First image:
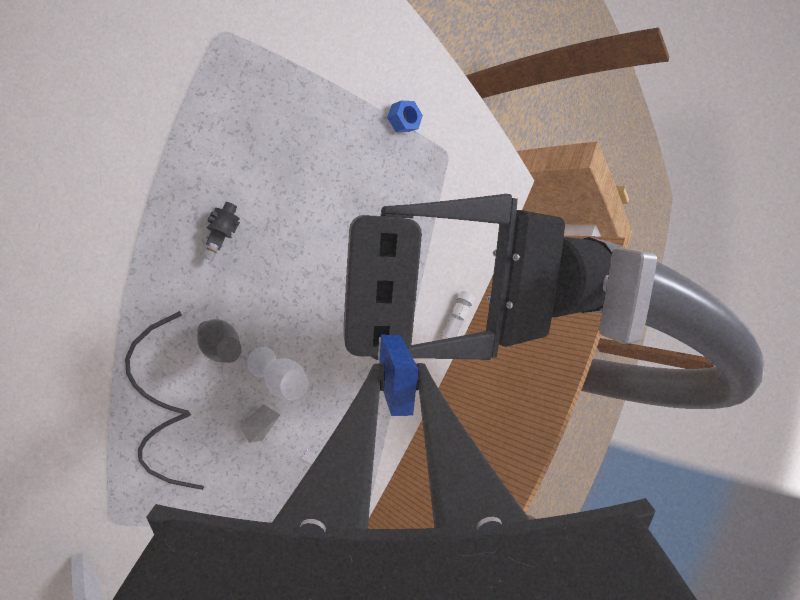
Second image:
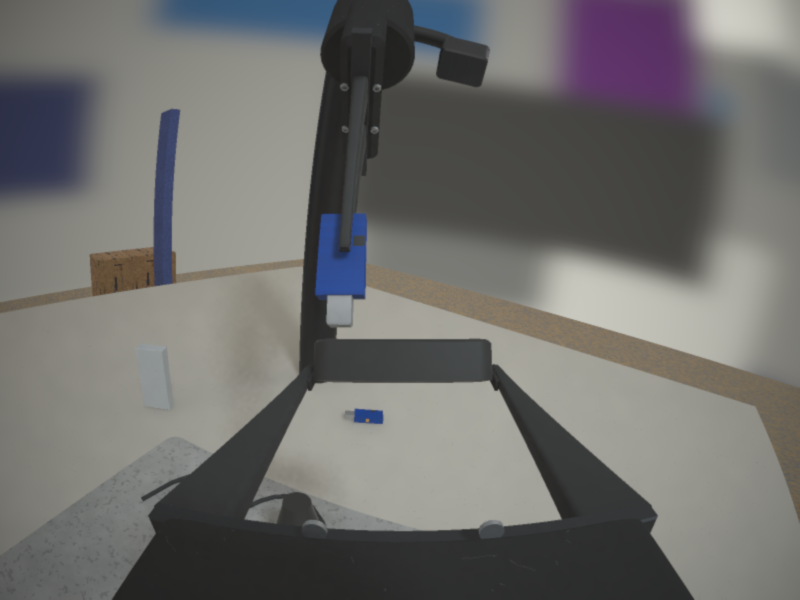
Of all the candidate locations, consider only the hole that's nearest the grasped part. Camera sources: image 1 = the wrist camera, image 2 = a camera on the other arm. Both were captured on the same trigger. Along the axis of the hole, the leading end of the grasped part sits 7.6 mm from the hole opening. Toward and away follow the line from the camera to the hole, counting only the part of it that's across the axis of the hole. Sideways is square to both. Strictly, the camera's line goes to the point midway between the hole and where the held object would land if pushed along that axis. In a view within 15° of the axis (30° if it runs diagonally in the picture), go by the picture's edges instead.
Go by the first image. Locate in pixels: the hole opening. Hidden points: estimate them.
(381, 336)
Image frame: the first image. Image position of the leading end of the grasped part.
(385, 346)
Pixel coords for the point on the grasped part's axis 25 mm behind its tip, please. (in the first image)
(393, 365)
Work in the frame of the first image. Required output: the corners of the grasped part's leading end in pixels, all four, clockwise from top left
(379, 337), (392, 337), (390, 355), (378, 355)
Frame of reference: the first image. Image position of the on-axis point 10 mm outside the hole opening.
(384, 343)
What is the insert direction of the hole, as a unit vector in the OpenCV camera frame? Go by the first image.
[-0.19, -0.24, 0.95]
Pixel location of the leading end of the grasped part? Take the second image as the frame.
(339, 326)
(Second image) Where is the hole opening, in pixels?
(345, 343)
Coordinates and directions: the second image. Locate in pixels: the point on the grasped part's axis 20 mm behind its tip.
(341, 282)
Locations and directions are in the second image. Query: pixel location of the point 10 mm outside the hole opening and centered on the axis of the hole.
(346, 321)
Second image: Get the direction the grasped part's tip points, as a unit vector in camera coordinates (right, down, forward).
[0.00, 0.97, -0.23]
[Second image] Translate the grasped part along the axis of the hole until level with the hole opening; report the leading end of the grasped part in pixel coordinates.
(339, 343)
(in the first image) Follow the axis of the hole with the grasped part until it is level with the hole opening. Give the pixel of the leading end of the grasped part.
(383, 341)
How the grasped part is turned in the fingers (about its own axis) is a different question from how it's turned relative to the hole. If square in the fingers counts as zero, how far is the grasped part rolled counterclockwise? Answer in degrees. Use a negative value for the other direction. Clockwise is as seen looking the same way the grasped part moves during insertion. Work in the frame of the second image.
-5
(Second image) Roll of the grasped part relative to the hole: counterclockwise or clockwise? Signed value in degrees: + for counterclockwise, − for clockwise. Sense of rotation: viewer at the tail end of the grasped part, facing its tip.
0
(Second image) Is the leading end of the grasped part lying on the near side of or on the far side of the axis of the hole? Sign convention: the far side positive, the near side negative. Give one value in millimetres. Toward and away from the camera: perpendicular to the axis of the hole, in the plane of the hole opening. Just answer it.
-0.8
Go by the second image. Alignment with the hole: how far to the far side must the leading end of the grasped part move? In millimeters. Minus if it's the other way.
0.8
